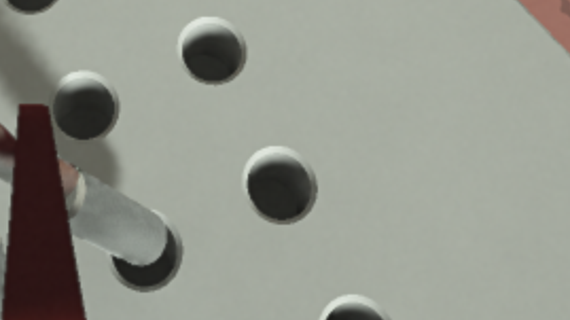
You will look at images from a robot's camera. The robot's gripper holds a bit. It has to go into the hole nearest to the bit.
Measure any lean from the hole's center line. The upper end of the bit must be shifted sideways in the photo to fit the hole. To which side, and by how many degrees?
Right, 24.1°

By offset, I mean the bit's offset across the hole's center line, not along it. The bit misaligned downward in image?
No
